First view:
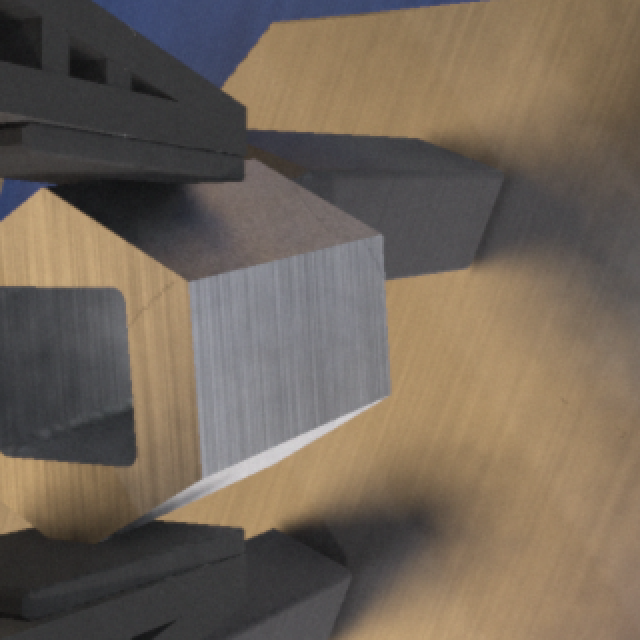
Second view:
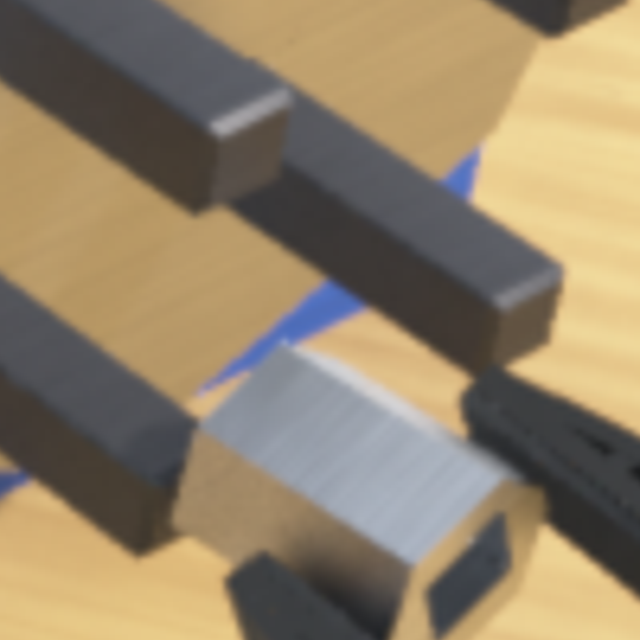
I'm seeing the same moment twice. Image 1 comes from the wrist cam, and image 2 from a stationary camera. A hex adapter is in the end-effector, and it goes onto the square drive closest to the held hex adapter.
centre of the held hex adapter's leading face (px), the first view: [266, 312]
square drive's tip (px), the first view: [227, 212]
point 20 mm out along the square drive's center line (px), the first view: [106, 216]
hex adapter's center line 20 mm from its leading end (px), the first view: [140, 350]
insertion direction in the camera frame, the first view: [0.54, -0.06, 0.84]
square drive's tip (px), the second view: [188, 505]
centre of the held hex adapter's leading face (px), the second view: [251, 439]
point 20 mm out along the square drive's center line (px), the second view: [316, 601]
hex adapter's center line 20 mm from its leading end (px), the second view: [390, 528]
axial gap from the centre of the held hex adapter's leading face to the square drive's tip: 1.6 mm
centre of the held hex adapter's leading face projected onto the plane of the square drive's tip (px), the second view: [240, 432]
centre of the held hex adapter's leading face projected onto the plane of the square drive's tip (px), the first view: [274, 311]

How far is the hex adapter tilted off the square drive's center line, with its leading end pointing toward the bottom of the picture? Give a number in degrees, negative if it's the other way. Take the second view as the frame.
3

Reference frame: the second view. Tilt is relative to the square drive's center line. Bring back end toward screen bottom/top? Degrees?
Toward screen bottom, 3°

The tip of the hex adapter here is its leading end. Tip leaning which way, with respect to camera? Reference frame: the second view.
Toward the camera.

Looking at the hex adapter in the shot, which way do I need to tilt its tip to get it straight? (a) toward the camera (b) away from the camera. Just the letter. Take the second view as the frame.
b

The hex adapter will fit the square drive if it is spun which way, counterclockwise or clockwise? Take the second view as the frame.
clockwise

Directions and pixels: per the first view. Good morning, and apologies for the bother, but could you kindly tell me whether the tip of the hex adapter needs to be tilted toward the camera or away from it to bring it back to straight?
Away
